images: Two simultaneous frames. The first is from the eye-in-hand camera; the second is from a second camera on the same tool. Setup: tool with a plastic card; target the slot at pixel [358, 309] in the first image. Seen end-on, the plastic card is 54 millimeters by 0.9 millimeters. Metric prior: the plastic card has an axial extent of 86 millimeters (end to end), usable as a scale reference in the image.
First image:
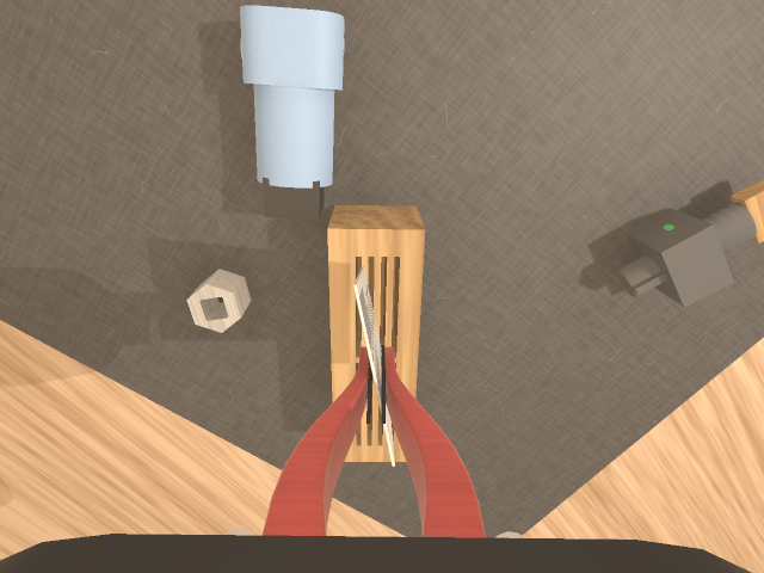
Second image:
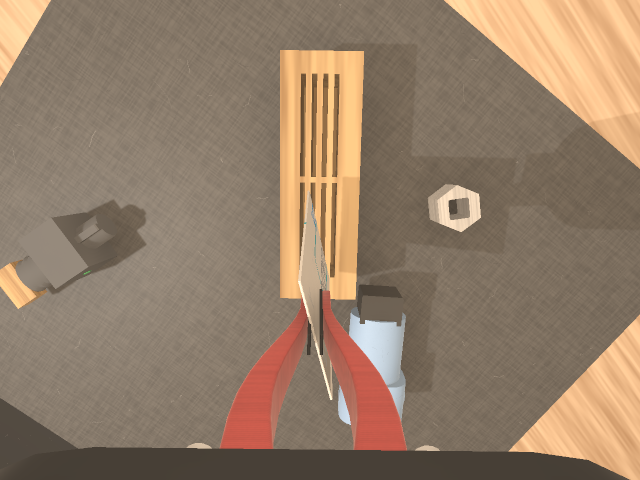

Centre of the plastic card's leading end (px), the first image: [374, 322]
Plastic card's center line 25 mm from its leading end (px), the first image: [374, 333]
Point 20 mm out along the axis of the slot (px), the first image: [357, 328]
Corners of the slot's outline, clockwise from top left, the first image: [355, 256], [361, 256], [361, 357], [355, 357]
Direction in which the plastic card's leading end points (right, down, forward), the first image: [-0.01, -0.10, 0.99]
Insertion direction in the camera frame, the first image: [-0.02, -0.39, 0.92]
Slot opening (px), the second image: [333, 231]
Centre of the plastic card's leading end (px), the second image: [319, 236]
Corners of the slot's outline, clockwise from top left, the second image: [332, 182], [337, 183], [334, 277], [329, 277]
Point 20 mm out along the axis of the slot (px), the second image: [334, 236]
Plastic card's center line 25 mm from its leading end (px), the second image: [318, 259]
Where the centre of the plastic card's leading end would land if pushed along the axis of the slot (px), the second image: [319, 232]
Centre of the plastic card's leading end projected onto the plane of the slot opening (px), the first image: [374, 307]
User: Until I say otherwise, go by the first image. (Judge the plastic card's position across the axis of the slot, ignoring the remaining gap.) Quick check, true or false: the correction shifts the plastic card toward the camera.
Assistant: False
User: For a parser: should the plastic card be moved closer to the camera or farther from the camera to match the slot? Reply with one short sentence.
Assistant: It should be moved farther from the camera.
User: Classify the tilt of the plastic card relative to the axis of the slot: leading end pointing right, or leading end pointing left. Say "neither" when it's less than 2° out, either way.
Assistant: neither
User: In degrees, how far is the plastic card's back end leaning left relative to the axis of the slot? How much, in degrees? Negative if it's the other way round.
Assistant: 1
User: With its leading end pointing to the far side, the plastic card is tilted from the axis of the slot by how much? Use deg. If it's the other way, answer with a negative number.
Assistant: 17
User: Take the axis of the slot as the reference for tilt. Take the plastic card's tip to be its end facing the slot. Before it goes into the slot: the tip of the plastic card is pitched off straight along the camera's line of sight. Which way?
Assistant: Away from the lens
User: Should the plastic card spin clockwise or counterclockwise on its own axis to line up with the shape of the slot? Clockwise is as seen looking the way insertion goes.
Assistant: Clockwise
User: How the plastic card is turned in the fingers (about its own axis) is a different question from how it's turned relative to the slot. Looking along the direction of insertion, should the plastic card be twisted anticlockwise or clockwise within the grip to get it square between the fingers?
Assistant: clockwise
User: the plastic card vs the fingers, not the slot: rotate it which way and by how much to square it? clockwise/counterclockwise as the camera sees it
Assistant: clockwise, 13°
